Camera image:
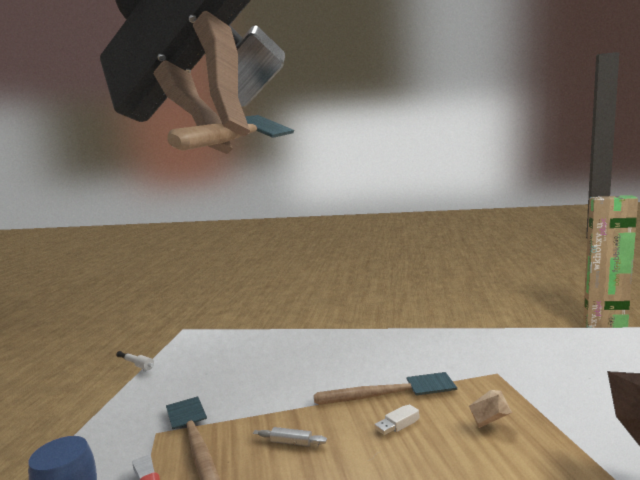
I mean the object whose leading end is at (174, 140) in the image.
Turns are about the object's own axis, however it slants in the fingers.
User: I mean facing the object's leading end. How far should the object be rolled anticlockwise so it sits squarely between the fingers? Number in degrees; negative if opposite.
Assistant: -28.7
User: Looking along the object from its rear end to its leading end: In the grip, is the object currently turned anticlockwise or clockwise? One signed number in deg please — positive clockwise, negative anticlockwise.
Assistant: 28.7
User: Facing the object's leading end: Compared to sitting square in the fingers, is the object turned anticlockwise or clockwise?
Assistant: Anticlockwise
